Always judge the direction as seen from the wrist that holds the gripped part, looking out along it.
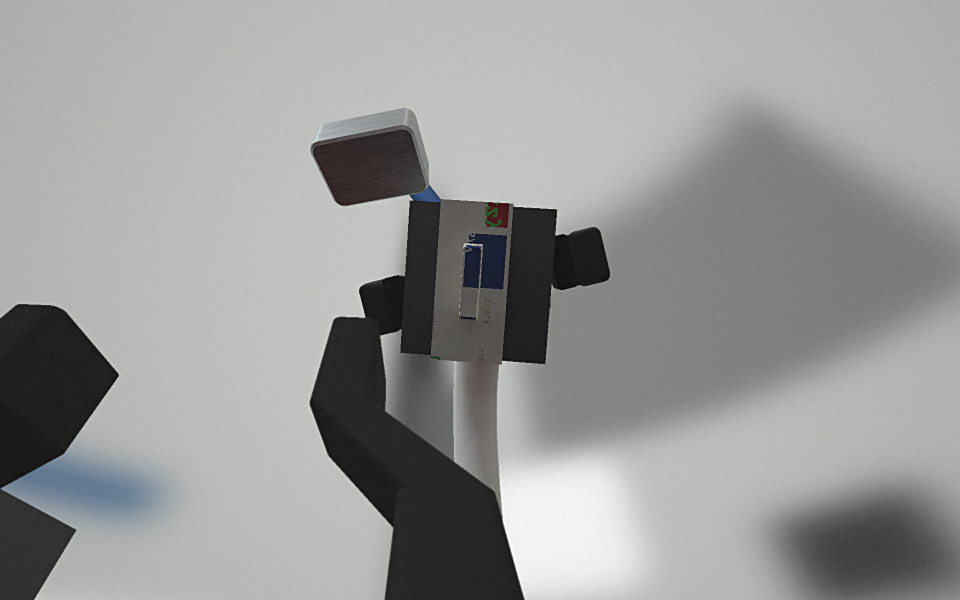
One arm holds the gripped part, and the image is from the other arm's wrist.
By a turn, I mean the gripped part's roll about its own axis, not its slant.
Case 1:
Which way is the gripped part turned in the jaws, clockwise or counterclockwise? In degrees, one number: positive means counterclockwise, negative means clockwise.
+18

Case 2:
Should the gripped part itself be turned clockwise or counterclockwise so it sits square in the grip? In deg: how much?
18° clockwise
